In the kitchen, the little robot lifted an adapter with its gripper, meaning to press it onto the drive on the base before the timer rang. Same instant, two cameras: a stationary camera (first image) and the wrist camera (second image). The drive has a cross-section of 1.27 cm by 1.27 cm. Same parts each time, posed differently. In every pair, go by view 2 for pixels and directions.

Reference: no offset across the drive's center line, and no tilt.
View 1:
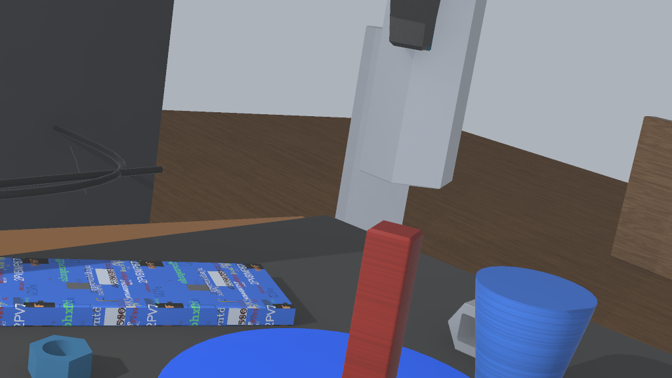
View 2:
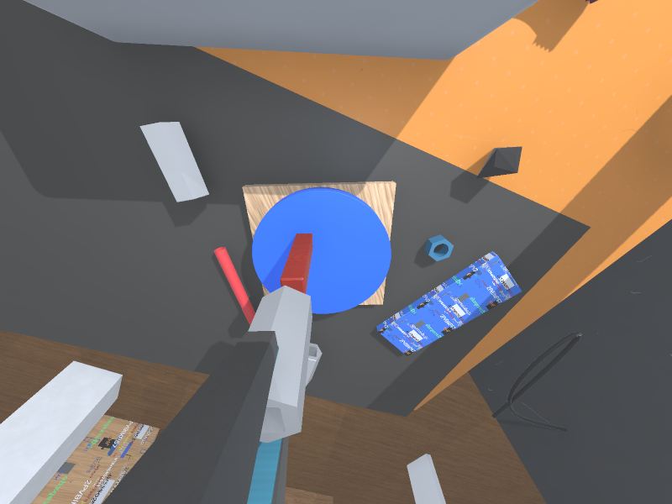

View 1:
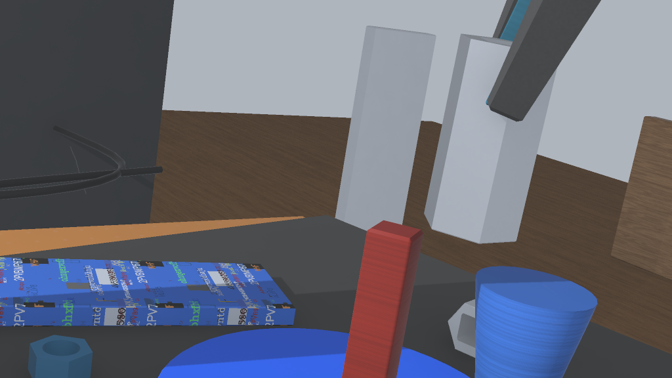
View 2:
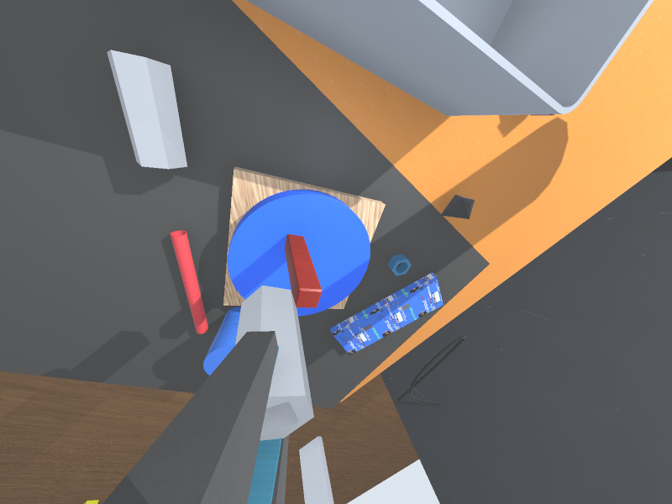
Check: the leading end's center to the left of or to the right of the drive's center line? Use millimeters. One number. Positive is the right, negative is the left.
-18.4

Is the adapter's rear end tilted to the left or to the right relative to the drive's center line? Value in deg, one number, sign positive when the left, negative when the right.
1

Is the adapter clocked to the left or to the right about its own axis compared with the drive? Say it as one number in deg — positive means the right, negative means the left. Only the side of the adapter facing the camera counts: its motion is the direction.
-24

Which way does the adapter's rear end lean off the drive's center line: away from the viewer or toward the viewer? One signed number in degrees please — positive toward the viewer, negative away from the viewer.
2

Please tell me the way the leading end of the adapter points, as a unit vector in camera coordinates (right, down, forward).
[-0.24, -0.49, 0.84]

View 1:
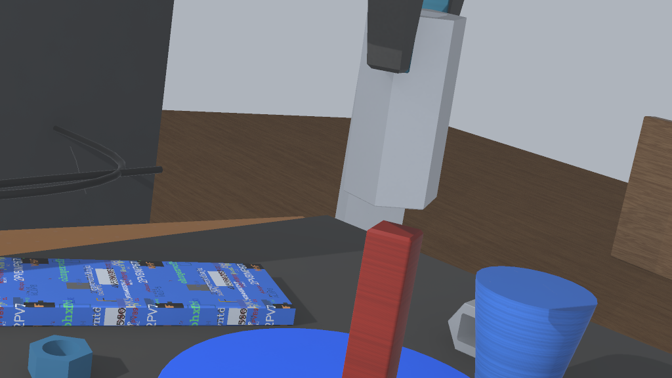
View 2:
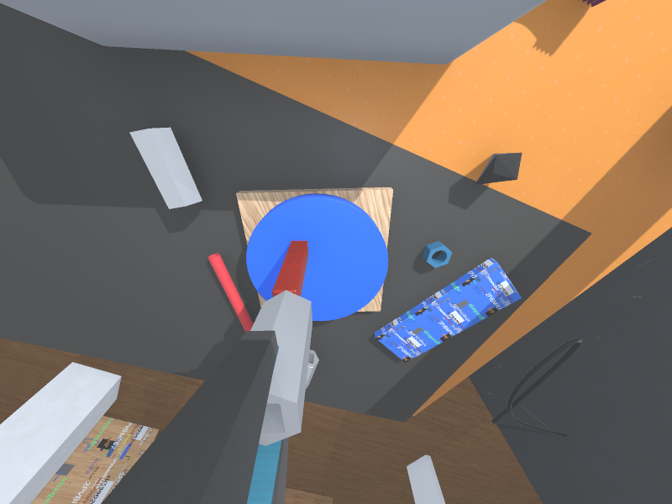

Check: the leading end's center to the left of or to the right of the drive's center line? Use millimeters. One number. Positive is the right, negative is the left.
3.1

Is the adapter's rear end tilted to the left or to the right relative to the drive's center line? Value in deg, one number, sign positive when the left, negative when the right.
1

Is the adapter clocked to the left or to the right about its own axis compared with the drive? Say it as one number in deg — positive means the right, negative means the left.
0

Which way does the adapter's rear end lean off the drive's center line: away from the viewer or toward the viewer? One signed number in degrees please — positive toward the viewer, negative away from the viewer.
5

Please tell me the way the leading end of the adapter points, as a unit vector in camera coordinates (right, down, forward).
[-0.01, -0.39, 0.92]
